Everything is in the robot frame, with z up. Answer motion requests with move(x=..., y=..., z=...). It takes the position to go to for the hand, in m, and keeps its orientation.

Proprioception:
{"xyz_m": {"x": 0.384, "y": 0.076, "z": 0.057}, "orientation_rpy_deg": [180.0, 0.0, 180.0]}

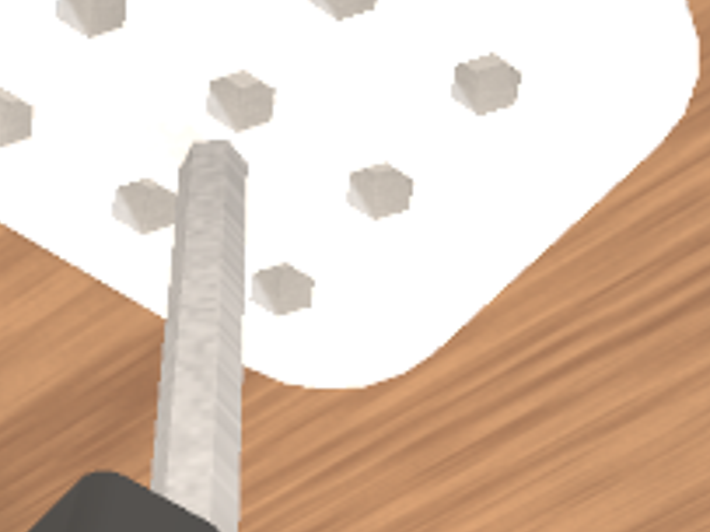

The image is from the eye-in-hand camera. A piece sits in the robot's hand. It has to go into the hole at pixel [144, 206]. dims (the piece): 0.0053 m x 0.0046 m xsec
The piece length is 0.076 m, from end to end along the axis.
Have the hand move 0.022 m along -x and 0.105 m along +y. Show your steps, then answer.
Now at {"x": 0.384, "y": 0.076, "z": 0.057}
Move by {"x": -0.022, "y": 0.105, "z": 0.000}
x: 0.384 - 0.022 = 0.362
y: 0.076 + 0.105 = 0.181
z: 0.057 + 0.000 = 0.057
Answer: move(x=0.362, y=0.181, z=0.057)
